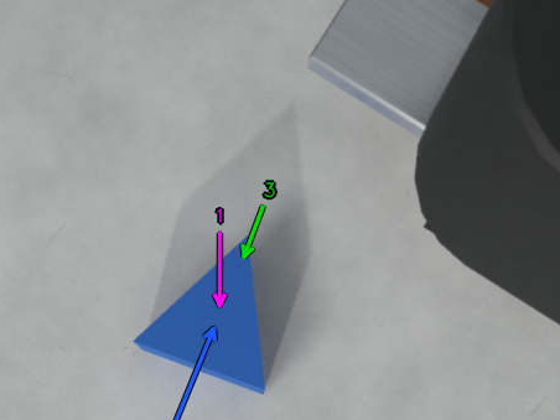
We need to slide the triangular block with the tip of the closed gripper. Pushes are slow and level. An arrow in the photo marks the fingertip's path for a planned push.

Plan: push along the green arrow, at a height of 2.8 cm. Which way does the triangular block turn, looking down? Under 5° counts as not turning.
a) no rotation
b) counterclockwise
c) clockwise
a
